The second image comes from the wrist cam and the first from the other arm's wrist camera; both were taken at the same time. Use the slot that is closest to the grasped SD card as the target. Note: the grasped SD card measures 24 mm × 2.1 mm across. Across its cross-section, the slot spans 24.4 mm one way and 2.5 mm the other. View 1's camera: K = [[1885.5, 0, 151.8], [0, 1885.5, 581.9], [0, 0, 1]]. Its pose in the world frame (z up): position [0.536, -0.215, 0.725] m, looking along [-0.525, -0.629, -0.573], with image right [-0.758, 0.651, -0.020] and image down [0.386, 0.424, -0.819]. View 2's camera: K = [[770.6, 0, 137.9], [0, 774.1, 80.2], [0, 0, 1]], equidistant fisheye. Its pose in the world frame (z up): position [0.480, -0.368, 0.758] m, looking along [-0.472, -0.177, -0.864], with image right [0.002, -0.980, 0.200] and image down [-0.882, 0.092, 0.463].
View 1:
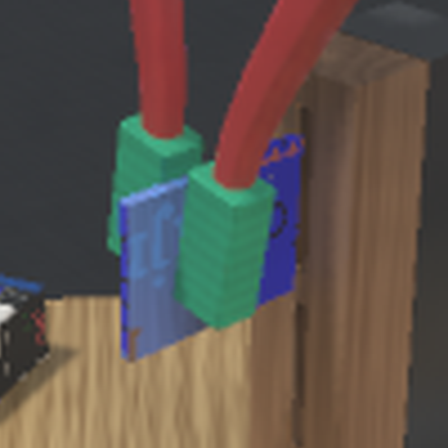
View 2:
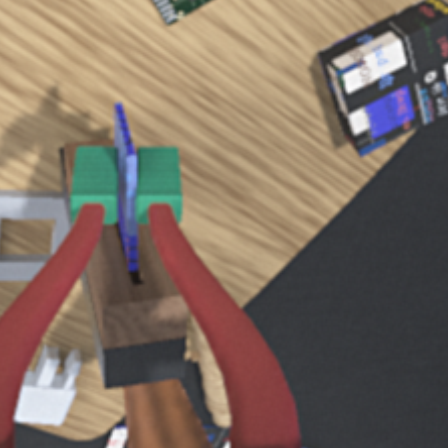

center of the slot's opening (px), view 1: (302, 191)
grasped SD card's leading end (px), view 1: (293, 213)
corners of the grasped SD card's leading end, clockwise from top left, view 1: (292, 132), (303, 137), (294, 289), (284, 284)
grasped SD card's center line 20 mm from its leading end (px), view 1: (190, 256)
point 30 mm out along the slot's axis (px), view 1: (143, 253)
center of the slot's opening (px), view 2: (128, 251)
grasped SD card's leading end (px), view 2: (126, 238)
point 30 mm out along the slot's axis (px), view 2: (127, 149)
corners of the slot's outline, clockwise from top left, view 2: (114, 221), (124, 220), (143, 283), (132, 285)
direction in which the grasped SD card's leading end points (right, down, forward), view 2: [0.01, 0.89, 0.46]
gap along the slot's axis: 1.6 mm
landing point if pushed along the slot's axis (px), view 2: (126, 243)
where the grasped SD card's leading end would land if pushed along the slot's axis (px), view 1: (301, 210)
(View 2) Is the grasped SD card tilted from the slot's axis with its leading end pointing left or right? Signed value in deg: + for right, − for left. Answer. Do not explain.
1
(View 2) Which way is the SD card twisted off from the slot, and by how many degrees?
Clockwise, 3°
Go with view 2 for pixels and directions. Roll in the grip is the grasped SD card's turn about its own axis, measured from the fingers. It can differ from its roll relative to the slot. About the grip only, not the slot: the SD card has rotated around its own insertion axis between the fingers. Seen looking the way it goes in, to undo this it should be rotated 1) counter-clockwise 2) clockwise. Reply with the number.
2
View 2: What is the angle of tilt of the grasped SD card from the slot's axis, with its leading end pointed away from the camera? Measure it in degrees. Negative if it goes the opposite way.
-1
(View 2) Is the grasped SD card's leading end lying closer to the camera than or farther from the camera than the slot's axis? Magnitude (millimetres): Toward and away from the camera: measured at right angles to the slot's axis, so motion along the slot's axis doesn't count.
2.9 mm farther
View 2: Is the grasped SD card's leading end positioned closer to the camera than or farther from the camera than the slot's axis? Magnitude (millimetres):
2.9 mm farther
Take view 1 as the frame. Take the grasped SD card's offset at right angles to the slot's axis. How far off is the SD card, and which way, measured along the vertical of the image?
2.4 mm toward the bottom
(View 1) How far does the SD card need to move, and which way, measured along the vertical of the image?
2.4 mm toward the top
